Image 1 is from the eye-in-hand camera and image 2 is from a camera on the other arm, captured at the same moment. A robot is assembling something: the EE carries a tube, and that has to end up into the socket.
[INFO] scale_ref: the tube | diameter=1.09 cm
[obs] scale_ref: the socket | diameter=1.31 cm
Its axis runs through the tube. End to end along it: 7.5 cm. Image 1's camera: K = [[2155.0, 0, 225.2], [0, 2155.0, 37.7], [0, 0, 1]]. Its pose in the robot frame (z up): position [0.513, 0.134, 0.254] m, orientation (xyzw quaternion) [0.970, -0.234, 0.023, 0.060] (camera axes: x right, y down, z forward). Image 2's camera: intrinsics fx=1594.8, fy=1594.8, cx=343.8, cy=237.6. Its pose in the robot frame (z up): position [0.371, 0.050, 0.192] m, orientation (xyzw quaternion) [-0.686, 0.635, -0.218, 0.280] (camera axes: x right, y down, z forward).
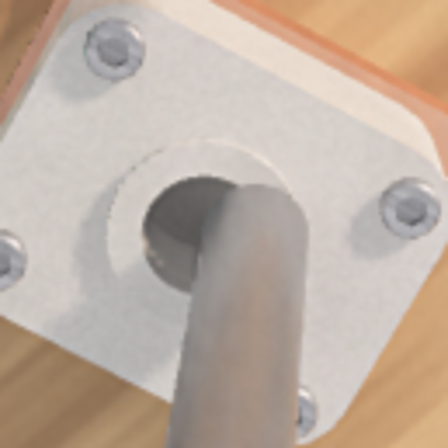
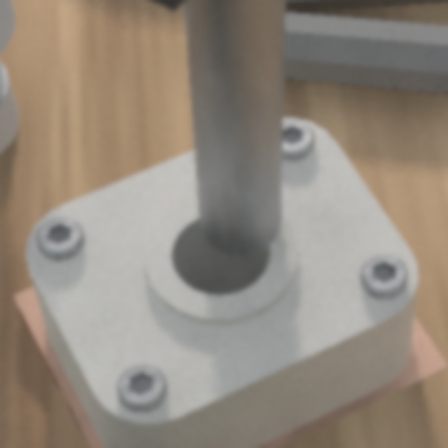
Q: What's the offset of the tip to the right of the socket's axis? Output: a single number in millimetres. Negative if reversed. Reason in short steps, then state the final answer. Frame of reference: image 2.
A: Tip at [240, 220], socket at [221, 253]
Gap along the axis ≈ 0.7 mm
Pushed straight in, it lands at [240, 223]
Its miss has a component of 21.9 px right
Scale that way ≈ 7.56 px/mm
Offset = 21.9 / 7.56 = 2.9 mm
=> 2.9

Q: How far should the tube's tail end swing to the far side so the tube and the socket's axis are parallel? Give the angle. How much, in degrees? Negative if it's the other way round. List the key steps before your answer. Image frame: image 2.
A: If it were straight, the tube would be seen about 35° from end-on
It's seen about 29° from end-on
Its tail end leans 35 - 29 = 6° to the near side, so its tip points to the far side
=> 6

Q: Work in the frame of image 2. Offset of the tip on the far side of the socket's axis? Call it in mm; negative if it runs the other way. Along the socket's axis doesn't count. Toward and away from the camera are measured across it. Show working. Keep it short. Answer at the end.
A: Image 2: tip at [240, 220], socket at [221, 253]
Image 1: tip at [256, 233], socket at [204, 236]
Let g be the gap along the axis, d the offset away from image 2's camera, and s the offset to the right in image 2
s ≈ 2.9 mm
In image 2 it looks 4.2 mm out along the axis: 0.56 g + 0.83 d - 0.01 s = 4.2
In image 1 it looks -0.4 mm out along the axis: 0.32 g - 0.6 d + 0.73 s = -0.4
Solving: g = 0.7 mm, d = 4.6 mm
=> 4.6
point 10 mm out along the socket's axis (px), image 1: [203, 268]
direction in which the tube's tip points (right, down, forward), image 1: [0.06, -0.30, 0.95]
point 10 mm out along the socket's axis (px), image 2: [217, 209]
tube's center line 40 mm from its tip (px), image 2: [235, 43]
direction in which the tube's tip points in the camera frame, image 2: [-0.04, 0.48, 0.88]
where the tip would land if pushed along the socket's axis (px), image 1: [256, 230]

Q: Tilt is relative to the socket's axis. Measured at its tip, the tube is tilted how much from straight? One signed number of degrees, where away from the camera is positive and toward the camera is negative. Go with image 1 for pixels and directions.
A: -4°

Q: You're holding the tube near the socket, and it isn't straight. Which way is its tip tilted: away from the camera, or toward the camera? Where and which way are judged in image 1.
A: toward

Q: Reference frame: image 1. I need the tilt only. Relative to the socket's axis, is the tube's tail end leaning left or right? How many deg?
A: left, 4°

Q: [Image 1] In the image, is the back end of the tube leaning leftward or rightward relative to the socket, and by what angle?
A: Leftward, 4°
